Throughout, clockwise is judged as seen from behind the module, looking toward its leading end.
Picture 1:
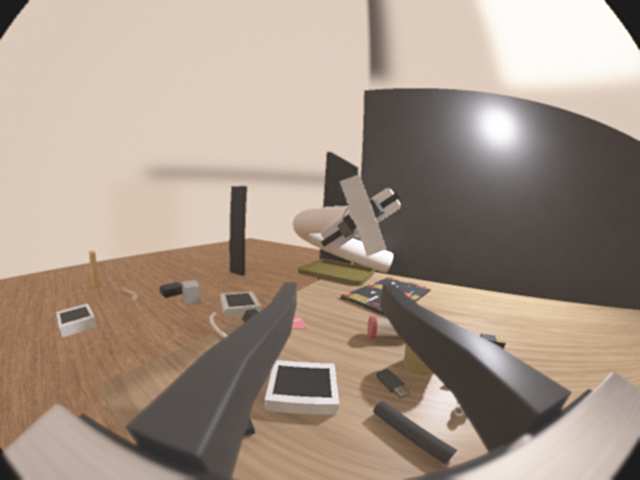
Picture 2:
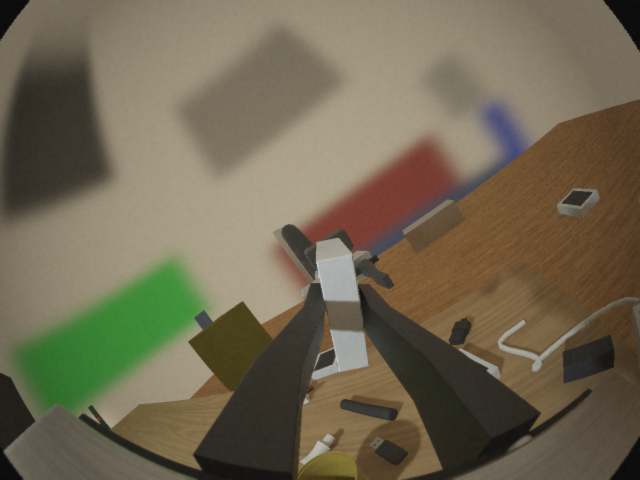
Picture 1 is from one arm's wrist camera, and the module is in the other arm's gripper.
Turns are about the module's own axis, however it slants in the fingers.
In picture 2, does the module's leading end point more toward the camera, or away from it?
away
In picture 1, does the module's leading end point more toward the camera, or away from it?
toward
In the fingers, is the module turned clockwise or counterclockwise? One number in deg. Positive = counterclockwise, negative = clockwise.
+13.2
